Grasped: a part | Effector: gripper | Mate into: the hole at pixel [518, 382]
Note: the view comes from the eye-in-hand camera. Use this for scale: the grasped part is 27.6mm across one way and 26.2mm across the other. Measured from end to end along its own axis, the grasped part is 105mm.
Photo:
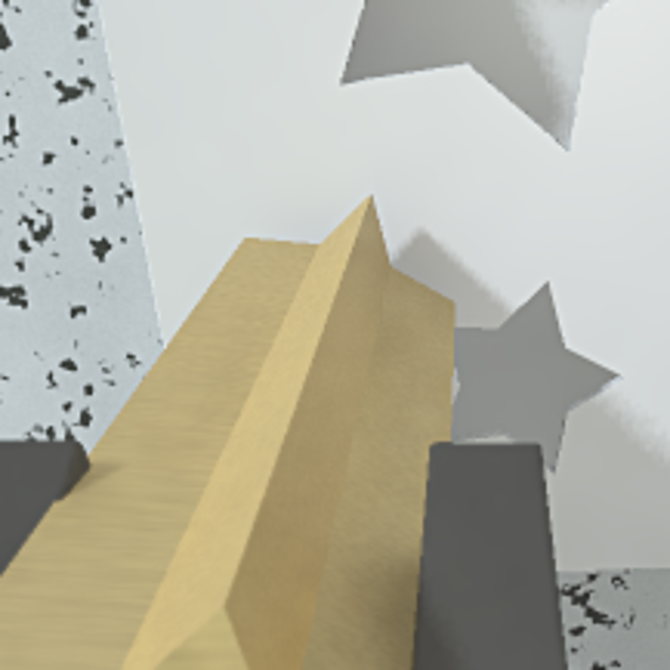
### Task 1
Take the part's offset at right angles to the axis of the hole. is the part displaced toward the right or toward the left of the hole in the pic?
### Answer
toward the left

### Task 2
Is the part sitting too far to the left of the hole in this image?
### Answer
Yes

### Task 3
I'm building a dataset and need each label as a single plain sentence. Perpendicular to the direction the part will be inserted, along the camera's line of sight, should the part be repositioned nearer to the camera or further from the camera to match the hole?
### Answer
It should be repositioned further from the camera.

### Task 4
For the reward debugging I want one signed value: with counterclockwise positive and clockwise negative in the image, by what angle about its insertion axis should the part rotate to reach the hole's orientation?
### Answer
3°

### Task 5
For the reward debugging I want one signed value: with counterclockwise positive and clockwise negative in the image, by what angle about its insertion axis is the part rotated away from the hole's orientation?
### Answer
-3°

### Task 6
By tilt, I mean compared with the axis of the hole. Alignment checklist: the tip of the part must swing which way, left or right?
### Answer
right
